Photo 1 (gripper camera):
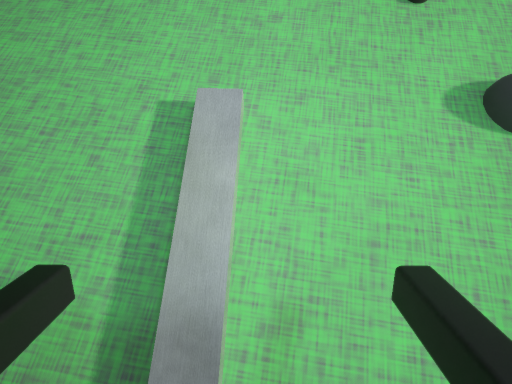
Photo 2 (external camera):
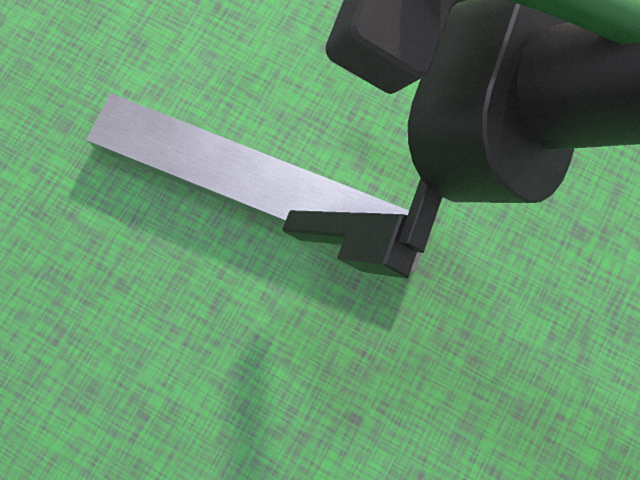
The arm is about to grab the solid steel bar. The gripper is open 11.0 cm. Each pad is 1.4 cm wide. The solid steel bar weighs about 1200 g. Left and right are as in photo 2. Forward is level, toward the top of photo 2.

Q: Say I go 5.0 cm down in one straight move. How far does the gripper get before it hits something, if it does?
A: All the way
